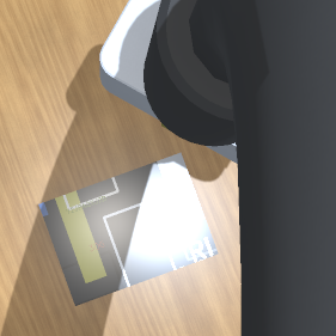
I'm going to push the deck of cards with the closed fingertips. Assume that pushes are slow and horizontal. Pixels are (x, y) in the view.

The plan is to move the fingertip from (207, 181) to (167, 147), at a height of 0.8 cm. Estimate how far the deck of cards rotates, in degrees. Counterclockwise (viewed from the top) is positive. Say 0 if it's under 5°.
17
